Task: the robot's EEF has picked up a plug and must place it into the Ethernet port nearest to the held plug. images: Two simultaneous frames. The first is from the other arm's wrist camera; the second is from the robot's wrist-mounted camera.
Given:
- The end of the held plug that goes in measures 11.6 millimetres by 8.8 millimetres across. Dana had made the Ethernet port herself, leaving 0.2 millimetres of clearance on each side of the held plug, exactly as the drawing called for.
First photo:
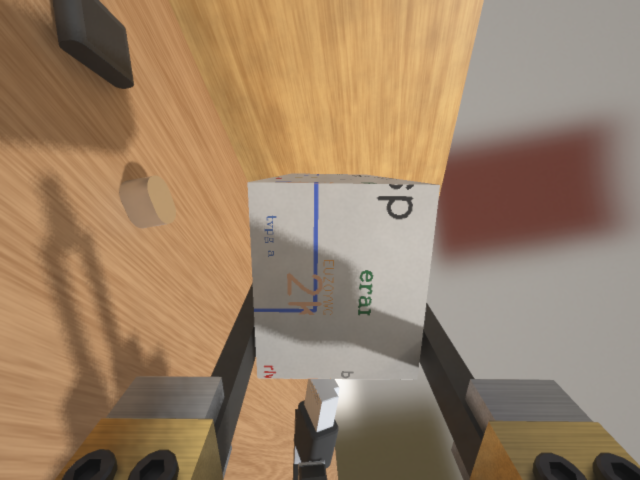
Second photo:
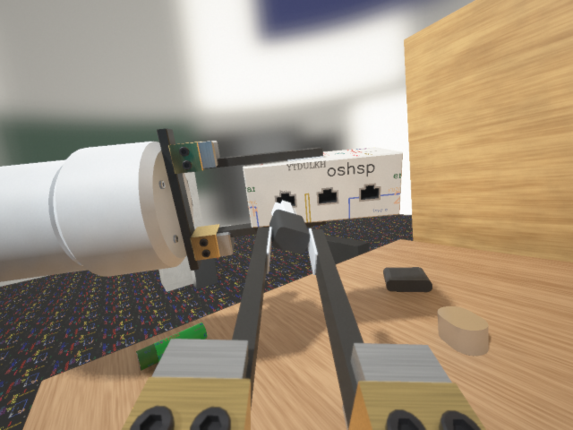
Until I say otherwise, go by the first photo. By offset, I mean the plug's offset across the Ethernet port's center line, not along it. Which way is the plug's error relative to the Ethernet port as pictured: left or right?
Right
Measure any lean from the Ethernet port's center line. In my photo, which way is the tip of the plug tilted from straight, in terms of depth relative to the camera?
Toward the camera
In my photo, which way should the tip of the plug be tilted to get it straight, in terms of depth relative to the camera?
Away from the camera
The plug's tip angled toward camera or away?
toward
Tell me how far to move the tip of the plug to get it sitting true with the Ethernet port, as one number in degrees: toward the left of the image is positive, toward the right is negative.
7°
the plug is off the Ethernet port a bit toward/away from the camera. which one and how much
toward, 1.8 mm
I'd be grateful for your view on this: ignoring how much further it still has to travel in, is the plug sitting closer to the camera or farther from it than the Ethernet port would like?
closer
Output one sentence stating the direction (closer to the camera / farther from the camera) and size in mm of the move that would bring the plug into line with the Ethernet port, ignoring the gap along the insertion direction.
Move it 1.8 mm farther from the camera.
